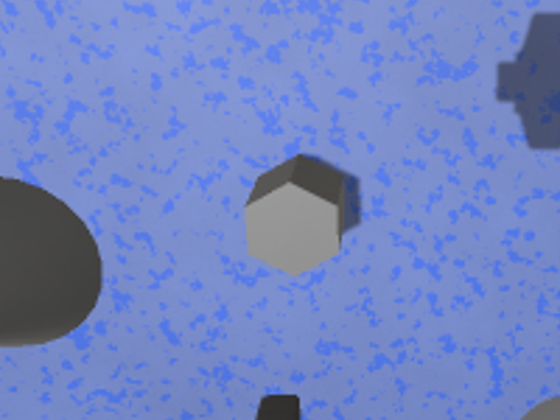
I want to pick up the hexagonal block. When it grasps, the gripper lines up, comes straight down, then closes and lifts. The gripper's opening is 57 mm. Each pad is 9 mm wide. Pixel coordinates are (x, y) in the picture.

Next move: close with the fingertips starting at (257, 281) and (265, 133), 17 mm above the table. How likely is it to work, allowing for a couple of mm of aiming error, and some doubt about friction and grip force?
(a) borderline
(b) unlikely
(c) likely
a
